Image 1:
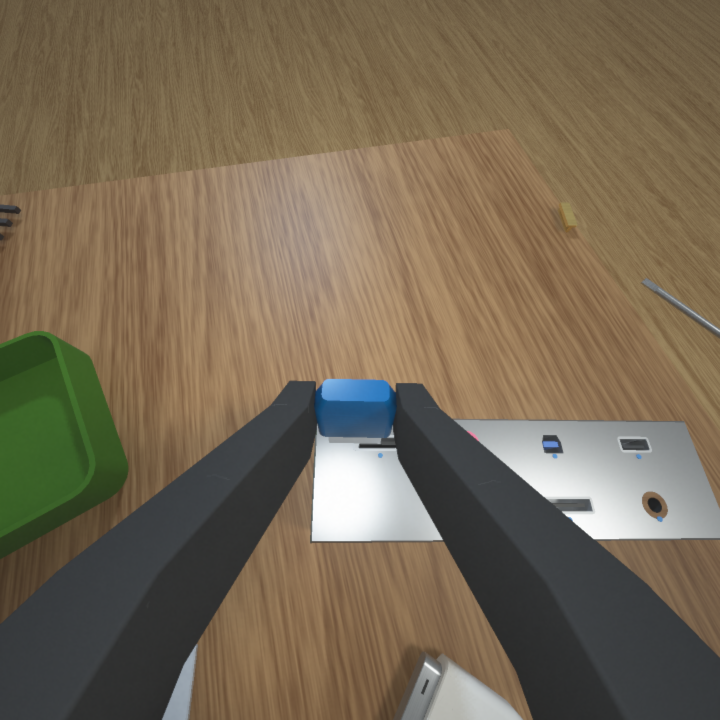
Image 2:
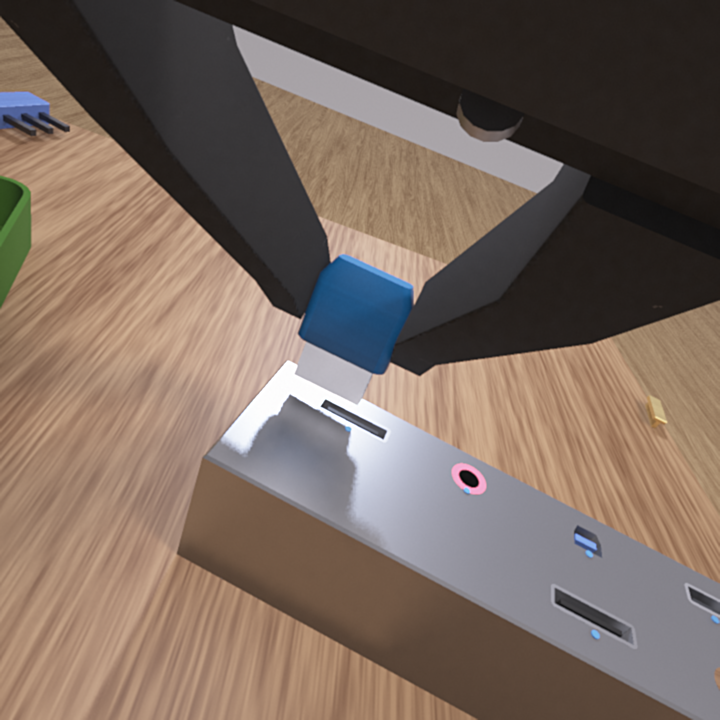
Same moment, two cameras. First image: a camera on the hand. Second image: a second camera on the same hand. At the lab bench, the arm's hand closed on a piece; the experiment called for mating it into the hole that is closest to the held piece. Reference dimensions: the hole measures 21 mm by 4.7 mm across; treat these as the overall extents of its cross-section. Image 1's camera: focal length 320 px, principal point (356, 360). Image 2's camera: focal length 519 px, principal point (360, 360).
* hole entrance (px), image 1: (379, 442)
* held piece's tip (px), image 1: (354, 438)
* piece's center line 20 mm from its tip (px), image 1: (355, 415)
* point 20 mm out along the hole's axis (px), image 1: (386, 434)
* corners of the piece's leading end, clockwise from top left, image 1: (329, 432), (380, 433), (380, 444), (328, 442)
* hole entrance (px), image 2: (353, 418)
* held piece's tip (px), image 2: (327, 388)
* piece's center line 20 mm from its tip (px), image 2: (352, 327)
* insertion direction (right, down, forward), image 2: [-0.34, 0.75, 0.57]
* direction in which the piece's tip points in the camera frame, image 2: [-0.38, 0.86, 0.34]
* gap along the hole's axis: 5.0 mm
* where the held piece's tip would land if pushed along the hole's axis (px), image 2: (322, 400)
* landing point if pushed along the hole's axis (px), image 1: (354, 440)

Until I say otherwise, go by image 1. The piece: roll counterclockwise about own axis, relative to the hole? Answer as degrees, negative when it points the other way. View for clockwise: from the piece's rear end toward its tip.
-1.5

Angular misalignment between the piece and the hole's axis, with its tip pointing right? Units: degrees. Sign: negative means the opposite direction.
2.1

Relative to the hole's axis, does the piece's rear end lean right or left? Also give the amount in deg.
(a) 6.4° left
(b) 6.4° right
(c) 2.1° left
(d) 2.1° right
c

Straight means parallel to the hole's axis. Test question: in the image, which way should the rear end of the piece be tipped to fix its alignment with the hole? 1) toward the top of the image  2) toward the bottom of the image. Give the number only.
2

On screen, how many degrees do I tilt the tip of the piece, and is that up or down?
14.3°, up

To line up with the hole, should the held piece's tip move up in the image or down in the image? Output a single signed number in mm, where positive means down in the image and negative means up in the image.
0.9

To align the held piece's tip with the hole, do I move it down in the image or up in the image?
down
